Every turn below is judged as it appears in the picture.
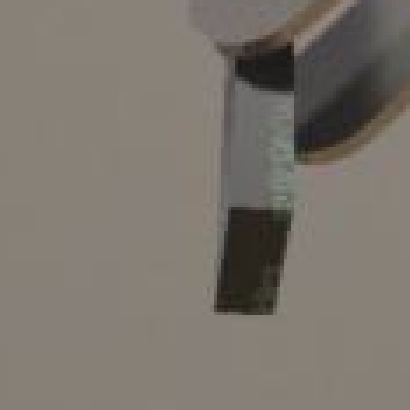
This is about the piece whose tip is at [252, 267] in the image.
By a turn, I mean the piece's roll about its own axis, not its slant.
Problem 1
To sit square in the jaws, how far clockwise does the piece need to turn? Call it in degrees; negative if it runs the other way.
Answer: -31

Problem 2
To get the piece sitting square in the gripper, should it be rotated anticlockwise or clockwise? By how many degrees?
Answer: Anticlockwise, 31 deg
